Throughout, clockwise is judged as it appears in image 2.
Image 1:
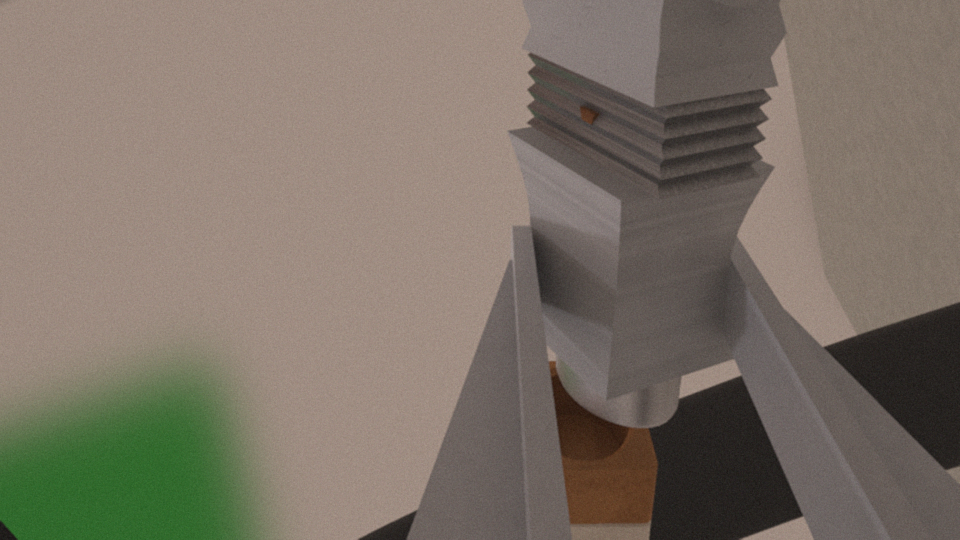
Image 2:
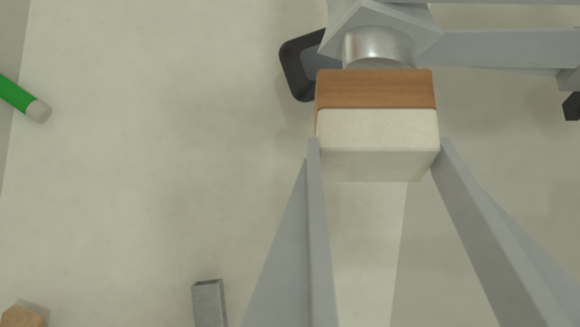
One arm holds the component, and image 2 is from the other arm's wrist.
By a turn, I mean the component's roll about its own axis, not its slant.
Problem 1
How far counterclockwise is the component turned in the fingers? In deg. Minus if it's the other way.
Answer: -27
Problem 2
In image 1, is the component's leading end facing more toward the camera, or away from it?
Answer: Away
